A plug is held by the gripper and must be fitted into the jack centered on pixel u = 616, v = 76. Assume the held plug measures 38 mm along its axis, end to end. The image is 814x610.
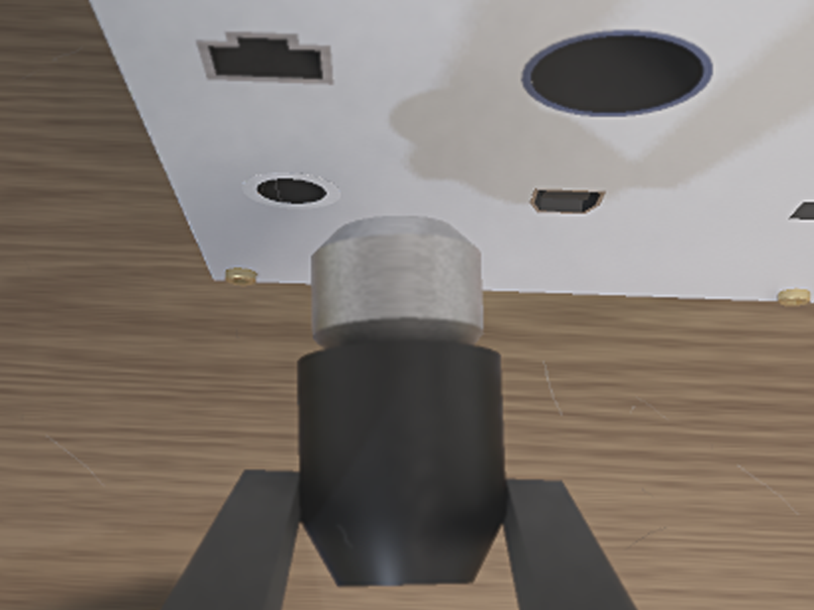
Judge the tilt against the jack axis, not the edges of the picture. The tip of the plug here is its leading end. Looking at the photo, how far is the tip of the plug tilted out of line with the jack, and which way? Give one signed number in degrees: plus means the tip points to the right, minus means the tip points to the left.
-3°
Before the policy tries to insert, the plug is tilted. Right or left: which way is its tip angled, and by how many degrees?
Left, 3 degrees
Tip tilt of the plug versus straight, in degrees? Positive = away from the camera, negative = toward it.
-3°
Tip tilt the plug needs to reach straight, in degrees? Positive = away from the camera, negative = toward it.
+3°
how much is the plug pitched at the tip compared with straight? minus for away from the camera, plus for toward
+3°
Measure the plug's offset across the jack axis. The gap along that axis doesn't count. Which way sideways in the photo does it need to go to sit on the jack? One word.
right
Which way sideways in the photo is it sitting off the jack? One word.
left
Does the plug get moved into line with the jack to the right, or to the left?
right
